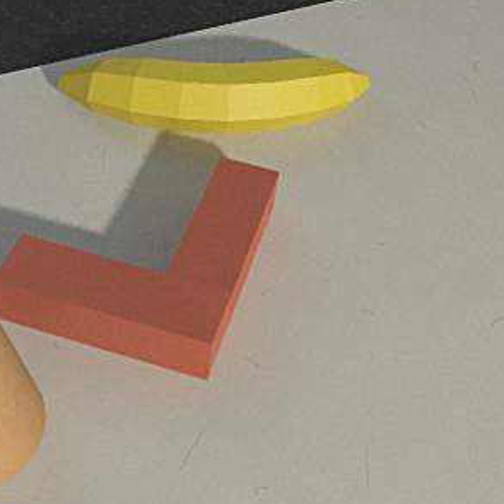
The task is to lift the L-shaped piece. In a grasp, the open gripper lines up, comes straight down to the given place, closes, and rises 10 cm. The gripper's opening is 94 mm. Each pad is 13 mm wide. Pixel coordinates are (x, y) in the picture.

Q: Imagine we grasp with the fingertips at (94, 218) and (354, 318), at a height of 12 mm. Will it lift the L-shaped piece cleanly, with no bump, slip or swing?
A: Yes
